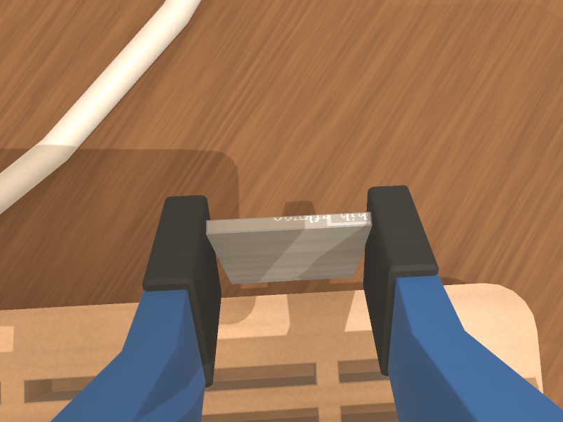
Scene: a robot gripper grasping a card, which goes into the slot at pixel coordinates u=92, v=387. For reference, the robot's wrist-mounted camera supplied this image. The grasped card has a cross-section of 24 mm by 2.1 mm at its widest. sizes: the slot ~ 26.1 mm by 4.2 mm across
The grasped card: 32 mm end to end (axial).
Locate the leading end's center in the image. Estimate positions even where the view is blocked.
[292, 275]
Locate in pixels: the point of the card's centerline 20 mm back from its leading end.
[290, 246]
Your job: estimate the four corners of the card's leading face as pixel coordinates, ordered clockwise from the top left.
[231, 273], [352, 267], [352, 277], [231, 284]
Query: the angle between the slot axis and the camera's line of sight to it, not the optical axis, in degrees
21
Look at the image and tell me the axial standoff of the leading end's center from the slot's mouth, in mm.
1
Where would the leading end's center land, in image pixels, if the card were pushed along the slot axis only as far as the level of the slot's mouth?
[292, 276]
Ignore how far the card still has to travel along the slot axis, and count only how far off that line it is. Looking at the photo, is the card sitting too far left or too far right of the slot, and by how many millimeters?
Too far right, 39 mm
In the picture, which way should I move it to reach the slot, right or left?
left
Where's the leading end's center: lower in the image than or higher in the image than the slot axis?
Higher
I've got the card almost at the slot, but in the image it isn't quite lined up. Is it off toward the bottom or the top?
top
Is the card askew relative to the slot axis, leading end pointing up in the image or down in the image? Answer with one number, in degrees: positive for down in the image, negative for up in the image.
12
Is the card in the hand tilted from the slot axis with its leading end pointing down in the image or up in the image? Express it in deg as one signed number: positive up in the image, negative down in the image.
-12
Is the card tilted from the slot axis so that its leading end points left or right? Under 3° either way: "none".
none
